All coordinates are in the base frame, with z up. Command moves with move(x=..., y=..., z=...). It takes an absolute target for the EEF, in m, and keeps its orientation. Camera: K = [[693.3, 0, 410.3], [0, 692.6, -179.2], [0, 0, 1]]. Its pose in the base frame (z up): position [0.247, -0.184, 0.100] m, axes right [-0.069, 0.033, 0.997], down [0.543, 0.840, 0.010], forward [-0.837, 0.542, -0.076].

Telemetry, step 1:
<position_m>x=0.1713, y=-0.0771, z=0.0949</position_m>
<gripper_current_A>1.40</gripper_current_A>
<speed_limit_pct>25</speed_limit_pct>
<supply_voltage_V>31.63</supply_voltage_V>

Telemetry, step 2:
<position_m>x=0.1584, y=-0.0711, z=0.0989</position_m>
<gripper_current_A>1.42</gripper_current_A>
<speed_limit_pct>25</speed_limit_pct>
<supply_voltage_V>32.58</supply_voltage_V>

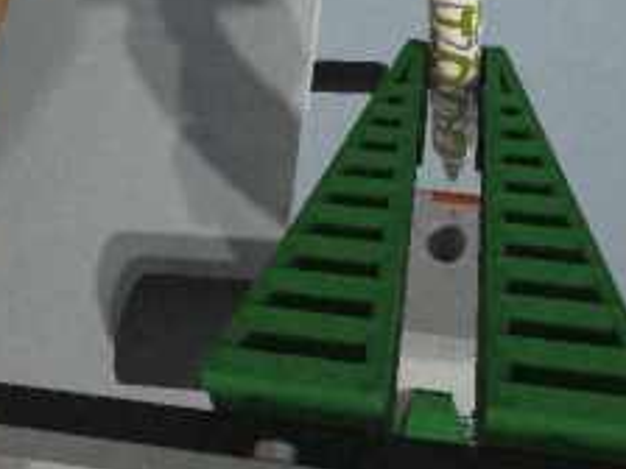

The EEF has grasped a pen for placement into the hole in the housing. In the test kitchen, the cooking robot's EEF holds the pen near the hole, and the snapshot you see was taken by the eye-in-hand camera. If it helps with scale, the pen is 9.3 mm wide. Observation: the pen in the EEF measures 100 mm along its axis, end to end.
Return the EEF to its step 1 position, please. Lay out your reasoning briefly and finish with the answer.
Now at x=0.1584, y=-0.0711, z=0.0989
Move by x=0.0129, y=-0.0060, z=-0.0040
x: 0.1584 + 0.0129 = 0.1713
y: -0.0711 - 0.0060 = -0.0771
z: 0.0989 - 0.0040 = 0.0949
Answer: move(x=0.1713, y=-0.0771, z=0.0949)
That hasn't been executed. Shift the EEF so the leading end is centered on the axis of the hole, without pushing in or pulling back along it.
move(x=0.1596, y=-0.0711, z=0.0975)
